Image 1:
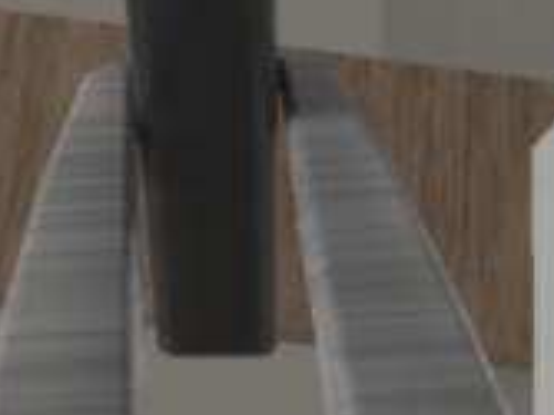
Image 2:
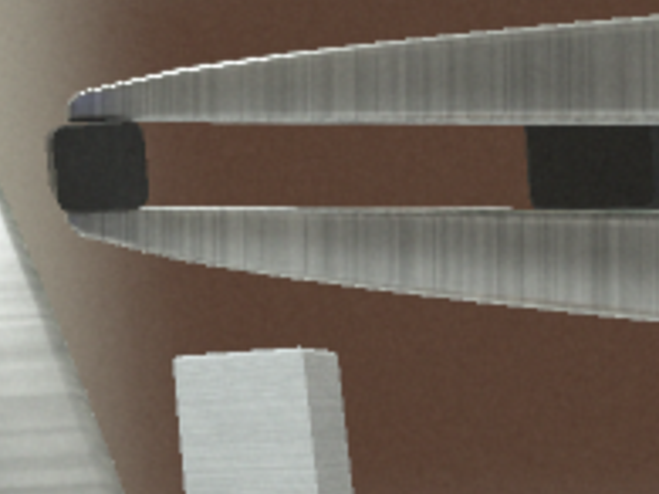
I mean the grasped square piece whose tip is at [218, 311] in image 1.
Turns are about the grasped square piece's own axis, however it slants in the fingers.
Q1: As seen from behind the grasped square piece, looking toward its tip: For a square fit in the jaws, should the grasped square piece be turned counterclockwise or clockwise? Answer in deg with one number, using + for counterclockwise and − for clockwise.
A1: 5
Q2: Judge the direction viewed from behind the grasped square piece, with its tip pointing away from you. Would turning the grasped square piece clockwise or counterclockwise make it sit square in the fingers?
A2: counterclockwise
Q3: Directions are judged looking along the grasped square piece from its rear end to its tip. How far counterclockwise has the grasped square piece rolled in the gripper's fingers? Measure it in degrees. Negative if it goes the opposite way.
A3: -5
